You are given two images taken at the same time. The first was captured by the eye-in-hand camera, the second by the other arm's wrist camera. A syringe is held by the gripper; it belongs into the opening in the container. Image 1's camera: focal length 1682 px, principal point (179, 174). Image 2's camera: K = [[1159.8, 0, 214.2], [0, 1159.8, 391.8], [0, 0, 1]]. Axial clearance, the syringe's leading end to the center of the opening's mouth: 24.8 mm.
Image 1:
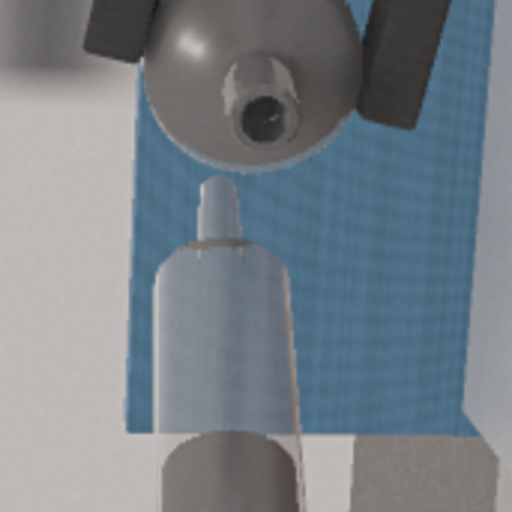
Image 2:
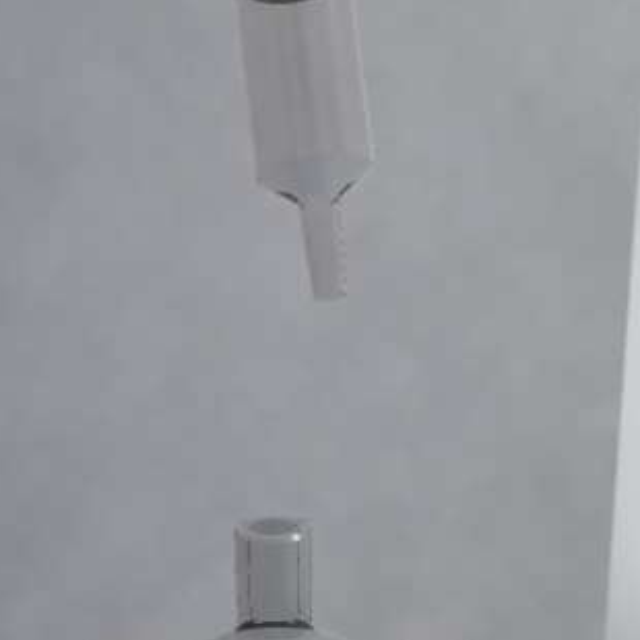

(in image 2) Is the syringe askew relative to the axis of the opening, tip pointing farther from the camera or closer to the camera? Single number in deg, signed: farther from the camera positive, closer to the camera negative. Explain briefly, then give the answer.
If it were straight, the syringe would be seen about 82° from end-on
It's seen about 102° from end-on
Its rear end leans 102 - 82 = 20° farther from the camera, so its tip points closer to the camera
Answer: -20

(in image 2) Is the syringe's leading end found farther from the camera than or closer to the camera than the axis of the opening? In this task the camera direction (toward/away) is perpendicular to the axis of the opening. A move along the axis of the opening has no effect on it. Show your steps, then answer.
Image 2: tip at (330, 296), opening at (272, 526)
Image 1: tip at (218, 189), opening at (264, 120)
Let g be the gap along the axis, d the offset away from image 2's camera, and s the offset to the right in image 2
s ≈ 6.5 mm
In image 2 it looks 23.6 mm out along the axis: 0.94 g + 0.33 d - 0.01 s = 23.6
In image 1 it looks 5.7 mm out along the axis: 0.33 g + 0.81 d - 0.48 s = 5.7
Solving: g = 24.9 mm, d = 0.7 mm
Answer: Farther

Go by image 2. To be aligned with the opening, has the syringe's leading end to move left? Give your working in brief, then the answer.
Tip at (330, 296), opening at (272, 526)
Gap along the axis ≈ 24.8 mm
Pushed straight in, it lands at (332, 524)
Its miss has a component of 60.4 px right
Scale that way ≈ 9.26 px/mm
Offset = 60.4 / 9.26 = 6.5 mm
Answer: Yes
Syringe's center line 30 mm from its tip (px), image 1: (227, 425)
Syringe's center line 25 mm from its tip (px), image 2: (302, 68)
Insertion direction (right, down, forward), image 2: [0.03, 0.98, 0.22]
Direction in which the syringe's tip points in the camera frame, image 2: [0.10, 0.99, -0.14]
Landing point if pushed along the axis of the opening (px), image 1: (208, 108)
